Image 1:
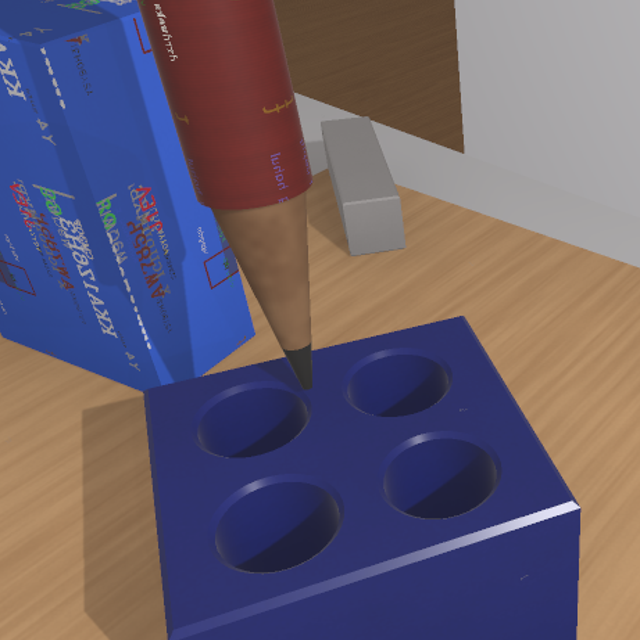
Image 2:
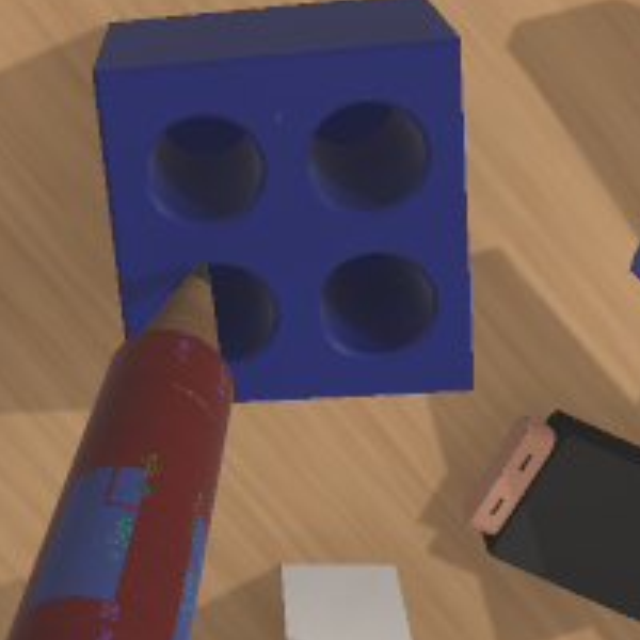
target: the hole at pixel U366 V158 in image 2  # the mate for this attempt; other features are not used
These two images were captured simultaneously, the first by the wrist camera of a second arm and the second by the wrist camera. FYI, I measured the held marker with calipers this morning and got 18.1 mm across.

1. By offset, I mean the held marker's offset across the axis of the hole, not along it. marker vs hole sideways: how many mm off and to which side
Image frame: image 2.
29.7 mm, left
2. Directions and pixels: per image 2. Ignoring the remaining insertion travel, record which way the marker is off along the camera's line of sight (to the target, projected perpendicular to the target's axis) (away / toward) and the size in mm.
Away, 14.4 mm
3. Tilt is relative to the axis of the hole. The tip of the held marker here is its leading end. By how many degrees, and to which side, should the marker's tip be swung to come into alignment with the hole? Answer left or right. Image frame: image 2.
7 degrees, left
